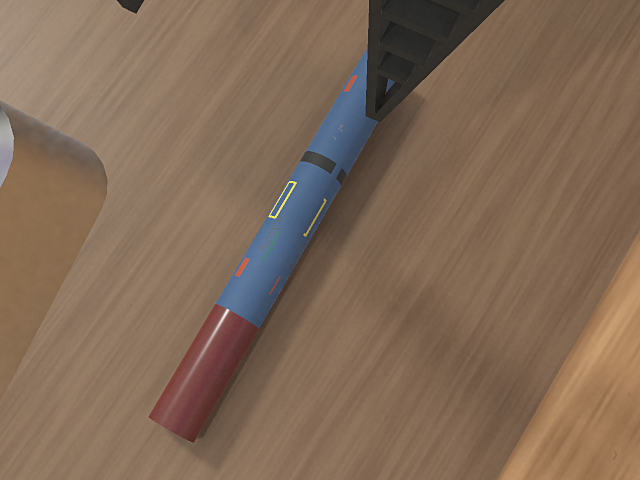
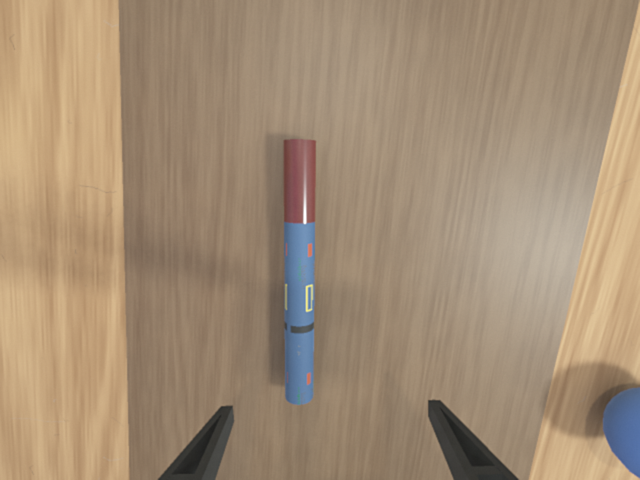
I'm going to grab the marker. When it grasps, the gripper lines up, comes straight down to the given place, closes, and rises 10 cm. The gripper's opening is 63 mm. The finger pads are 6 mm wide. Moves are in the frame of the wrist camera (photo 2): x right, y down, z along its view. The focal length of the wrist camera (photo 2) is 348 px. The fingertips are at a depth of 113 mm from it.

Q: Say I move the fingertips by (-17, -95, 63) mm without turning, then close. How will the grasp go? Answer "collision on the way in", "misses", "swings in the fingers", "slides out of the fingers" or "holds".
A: holds

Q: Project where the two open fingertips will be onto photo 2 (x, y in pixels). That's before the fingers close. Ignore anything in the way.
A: (231, 163) and (355, 158)

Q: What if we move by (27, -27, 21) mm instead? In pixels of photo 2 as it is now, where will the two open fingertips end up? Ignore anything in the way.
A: (317, 316) and (481, 311)

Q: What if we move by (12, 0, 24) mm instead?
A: (279, 383) and (440, 378)

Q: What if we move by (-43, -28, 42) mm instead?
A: (160, 303) and (302, 298)
